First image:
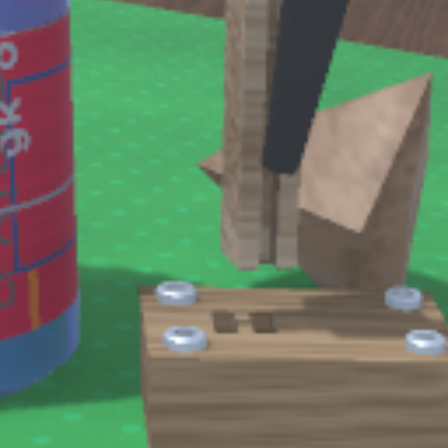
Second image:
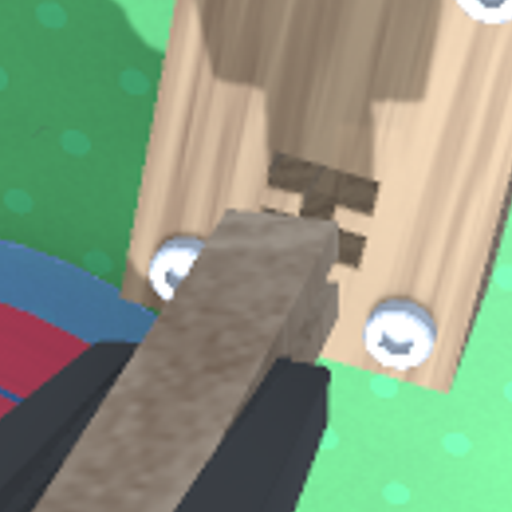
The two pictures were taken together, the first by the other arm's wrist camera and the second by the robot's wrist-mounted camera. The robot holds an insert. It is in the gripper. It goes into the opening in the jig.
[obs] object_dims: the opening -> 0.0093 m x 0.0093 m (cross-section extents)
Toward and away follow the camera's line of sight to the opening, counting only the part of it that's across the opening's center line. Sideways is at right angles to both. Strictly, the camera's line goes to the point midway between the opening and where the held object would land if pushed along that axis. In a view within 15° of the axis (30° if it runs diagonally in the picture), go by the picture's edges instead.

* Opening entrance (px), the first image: (244, 321)
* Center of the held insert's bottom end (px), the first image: (258, 261)
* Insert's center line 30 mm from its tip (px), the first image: (264, 62)
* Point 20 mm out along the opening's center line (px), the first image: (246, 196)
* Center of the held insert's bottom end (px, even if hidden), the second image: (286, 258)
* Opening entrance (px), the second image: (316, 211)
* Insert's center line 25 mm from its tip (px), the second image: (174, 455)
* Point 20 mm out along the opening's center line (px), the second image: (240, 351)
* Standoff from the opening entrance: 9.8 mm
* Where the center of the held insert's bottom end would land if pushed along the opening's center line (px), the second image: (321, 194)
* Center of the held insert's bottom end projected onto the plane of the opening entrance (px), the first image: (256, 322)
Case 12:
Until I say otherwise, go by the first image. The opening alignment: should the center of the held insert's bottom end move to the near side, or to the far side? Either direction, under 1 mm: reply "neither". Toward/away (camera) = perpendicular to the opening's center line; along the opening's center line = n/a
neither
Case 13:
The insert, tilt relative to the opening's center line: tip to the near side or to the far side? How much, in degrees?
Near side, 1 degree
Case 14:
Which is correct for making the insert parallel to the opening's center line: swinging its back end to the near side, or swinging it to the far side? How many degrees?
Near side, 1 degree
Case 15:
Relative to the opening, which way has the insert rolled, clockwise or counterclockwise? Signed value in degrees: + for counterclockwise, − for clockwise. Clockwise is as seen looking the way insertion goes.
12
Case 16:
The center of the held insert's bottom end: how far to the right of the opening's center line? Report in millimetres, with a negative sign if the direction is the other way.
1.9
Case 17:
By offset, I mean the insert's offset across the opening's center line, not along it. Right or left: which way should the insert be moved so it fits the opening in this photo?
left
